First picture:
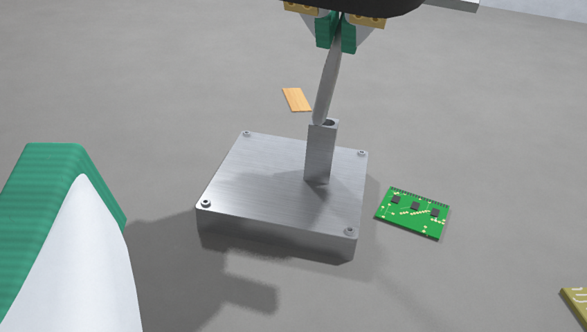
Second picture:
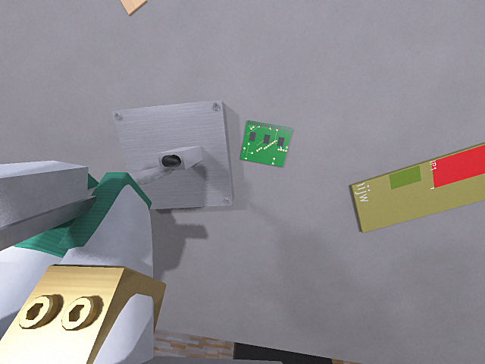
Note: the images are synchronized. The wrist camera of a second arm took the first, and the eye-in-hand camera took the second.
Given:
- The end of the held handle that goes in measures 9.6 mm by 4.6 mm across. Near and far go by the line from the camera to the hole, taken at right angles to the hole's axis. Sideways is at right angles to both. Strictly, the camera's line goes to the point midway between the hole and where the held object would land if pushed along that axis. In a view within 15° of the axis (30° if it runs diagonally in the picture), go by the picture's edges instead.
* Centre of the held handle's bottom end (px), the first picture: (317, 124)
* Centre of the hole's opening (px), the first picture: (324, 121)
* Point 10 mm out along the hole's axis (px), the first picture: (325, 107)
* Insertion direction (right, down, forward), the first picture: [-0.07, 0.82, 0.57]
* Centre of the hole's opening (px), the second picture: (171, 161)
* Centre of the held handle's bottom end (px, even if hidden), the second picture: (167, 169)
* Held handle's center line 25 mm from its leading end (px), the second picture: (150, 174)
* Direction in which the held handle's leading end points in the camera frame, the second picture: [-0.05, -0.19, 0.98]
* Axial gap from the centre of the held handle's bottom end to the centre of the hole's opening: 0 mm
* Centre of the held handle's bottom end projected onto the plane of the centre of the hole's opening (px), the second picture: (167, 169)
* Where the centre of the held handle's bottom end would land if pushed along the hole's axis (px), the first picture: (317, 124)

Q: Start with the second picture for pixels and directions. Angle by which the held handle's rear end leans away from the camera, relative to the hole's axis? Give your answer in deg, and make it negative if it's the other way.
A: -7.9

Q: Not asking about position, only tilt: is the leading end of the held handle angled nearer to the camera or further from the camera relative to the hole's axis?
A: Further

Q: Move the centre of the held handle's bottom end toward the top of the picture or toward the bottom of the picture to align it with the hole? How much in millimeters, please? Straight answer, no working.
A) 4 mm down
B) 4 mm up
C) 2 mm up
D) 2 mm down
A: B

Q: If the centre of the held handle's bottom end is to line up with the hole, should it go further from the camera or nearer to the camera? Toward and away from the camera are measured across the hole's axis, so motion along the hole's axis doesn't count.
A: Nearer

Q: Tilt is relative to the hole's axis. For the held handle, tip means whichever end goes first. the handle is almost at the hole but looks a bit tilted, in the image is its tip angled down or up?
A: its tip is angled down.

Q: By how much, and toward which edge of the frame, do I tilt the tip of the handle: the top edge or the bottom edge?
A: 2.5° toward the top edge

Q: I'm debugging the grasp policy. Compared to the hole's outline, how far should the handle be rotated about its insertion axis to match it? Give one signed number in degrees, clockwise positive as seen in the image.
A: -15.7°

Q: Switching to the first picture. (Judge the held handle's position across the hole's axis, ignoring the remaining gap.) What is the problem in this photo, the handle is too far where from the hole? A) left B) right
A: A

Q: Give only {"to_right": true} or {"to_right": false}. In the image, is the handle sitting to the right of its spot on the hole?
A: {"to_right": false}
